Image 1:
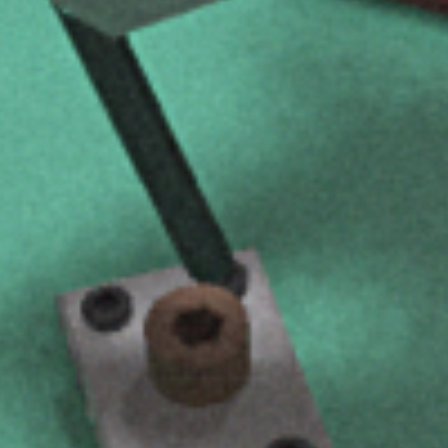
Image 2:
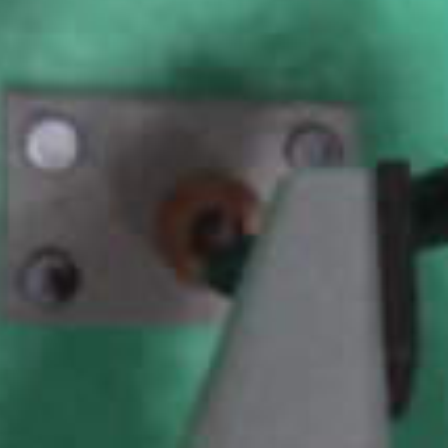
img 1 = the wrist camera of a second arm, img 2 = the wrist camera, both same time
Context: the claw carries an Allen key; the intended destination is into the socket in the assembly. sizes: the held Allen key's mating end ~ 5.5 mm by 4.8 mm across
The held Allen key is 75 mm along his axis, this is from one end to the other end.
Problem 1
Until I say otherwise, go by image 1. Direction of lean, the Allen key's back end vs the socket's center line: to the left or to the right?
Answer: left
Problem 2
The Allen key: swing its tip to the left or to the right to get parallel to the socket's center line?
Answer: left
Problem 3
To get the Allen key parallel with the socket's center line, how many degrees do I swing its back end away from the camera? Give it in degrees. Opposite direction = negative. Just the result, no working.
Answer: -9
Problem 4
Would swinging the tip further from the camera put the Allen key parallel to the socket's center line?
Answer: yes
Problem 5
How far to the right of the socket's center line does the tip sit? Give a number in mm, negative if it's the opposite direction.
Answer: 2.3
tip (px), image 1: (213, 269)
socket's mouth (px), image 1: (196, 324)
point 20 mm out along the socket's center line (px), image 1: (186, 207)
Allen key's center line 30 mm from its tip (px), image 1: (111, 65)
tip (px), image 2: (225, 271)
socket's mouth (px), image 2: (217, 235)
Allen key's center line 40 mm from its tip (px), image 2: (406, 217)
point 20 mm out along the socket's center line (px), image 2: (244, 265)
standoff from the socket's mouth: 9.1 mm
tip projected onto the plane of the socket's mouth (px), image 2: (214, 257)
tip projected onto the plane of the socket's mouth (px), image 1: (216, 321)
